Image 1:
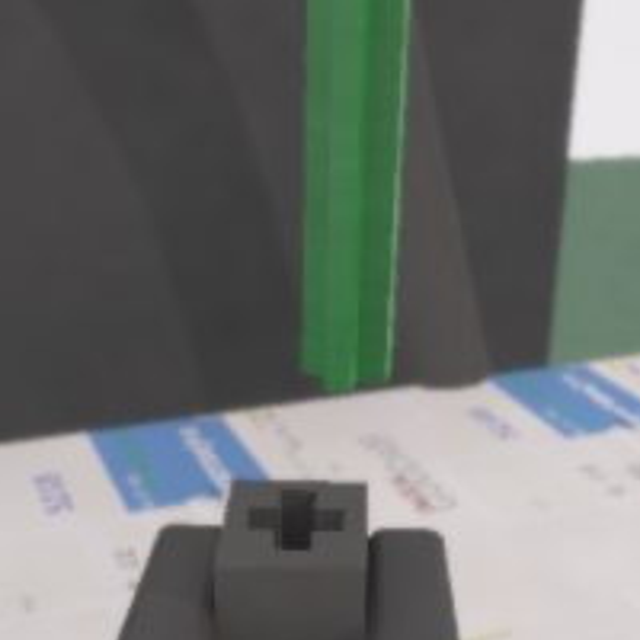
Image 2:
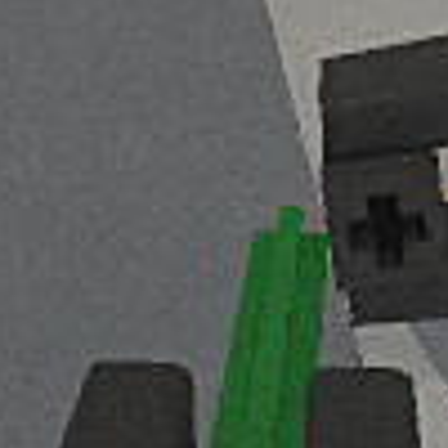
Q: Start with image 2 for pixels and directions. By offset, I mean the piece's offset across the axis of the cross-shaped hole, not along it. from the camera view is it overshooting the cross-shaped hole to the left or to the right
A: to the left

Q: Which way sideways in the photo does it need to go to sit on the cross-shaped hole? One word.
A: right

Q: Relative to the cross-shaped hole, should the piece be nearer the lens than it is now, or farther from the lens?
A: Farther

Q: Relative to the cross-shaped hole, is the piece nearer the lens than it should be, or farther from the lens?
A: Nearer

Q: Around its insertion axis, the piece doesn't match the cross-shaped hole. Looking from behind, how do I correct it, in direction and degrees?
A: Counter-clockwise by 10°
